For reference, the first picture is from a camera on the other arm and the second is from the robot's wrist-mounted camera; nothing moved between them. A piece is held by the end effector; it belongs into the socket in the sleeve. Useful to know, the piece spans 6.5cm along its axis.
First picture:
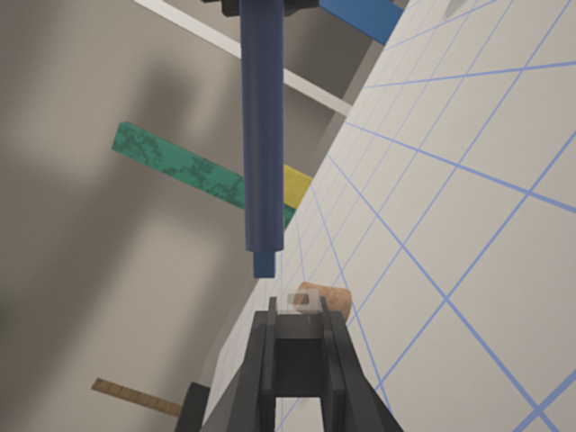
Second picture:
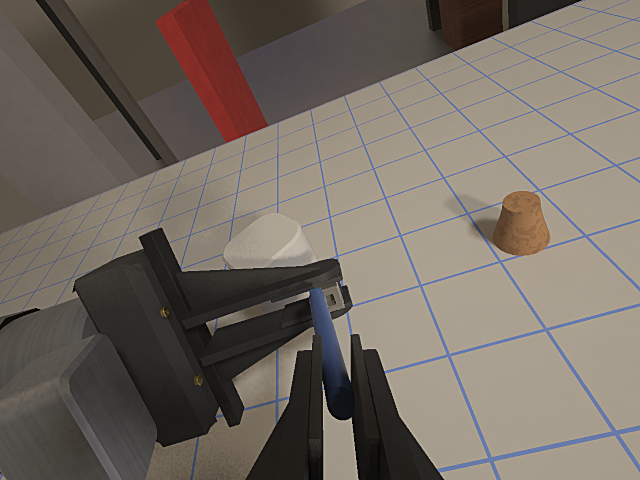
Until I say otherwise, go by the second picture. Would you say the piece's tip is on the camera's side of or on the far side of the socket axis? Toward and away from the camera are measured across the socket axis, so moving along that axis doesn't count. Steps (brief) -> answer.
The second picture: tip at (316, 294), socket at (328, 300)
The first picture: tip at (265, 274), socket at (298, 298)
Let g be the gap along the axis, d the offset away from the second picture's camera, and s the offset to the right in the second picture
s ≈ -5.0 mm
In the second picture it looks -2.8 mm out along the axis: 0.4 g + 0.91 d + 0.04 s = -2.8
In the first picture it looks 4.9 mm out along the axis: 0.86 g - 0.14 d + 0.48 s = 4.9
Solving: g = 7.5 mm, d = -6.1 mm
Answer: Camera's side
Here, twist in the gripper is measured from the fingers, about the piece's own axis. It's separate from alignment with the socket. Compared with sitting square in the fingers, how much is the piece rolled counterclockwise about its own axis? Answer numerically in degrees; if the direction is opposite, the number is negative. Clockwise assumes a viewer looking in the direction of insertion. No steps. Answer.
16
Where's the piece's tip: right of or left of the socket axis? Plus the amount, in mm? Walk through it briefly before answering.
Tip at (316, 294), socket at (328, 300)
Gap along the axis ≈ 7.5 mm
Pushed straight in, it lands at (316, 286)
Its miss has a component of 12.3 px left
Scale that way ≈ 2.45 px/mm
Offset = 12.3 / 2.45 = 5.0 mm
Answer: Left, 5.0 mm
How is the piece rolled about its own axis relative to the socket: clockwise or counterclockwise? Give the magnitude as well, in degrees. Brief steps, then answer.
Across its tip, its midline runs from (310, 295) to (322, 292)
Matched to the socket, that would run from (310, 296) to (321, 291)
So it's rolled about 2° clockwise
Answer: Clockwise, 2 degrees
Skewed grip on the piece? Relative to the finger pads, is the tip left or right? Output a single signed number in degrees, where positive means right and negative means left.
-6
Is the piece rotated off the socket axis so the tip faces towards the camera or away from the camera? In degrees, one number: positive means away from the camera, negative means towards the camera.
2
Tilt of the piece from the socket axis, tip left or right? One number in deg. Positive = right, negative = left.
-6
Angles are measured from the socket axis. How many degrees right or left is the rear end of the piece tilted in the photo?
6° right.
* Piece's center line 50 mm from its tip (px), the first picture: (261, 24)
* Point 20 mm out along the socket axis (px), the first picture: (299, 216)
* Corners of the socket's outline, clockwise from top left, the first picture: (287, 293), (308, 293), (309, 304), (287, 304)
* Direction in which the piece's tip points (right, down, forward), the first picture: [0.00, 0.98, 0.17]
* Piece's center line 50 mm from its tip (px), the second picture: (332, 365)
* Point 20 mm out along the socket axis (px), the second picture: (330, 323)
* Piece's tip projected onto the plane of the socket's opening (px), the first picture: (265, 305)
